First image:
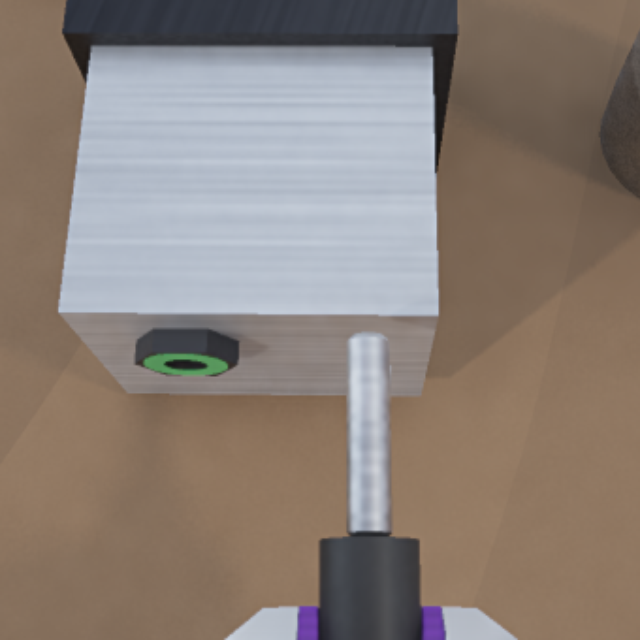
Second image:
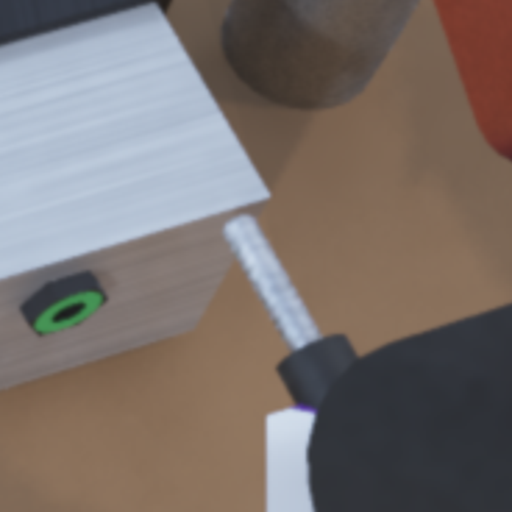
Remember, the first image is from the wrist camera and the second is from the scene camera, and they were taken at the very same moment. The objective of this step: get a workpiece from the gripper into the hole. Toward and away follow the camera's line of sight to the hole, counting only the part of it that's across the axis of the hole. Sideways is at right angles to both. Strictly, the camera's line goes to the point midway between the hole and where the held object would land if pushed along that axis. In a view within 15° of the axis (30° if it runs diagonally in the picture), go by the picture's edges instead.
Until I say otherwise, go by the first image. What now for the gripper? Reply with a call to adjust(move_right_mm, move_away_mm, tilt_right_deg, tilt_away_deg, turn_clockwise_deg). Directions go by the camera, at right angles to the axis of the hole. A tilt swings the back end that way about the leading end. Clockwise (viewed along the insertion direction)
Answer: adjust(-17.6, 13.5, -1, -2, 0)
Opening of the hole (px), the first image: [186, 364]
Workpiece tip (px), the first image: [368, 335]
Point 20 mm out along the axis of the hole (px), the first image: [170, 569]
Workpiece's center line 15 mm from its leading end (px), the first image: [369, 503]
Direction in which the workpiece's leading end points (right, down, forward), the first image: [0.00, -0.93, 0.37]
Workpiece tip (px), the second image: [236, 221]
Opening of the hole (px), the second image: [68, 312]
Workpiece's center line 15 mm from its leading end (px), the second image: [298, 331]
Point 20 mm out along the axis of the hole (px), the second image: [145, 456]
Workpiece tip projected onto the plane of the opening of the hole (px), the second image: [235, 220]
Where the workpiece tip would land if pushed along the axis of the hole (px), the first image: [368, 333]
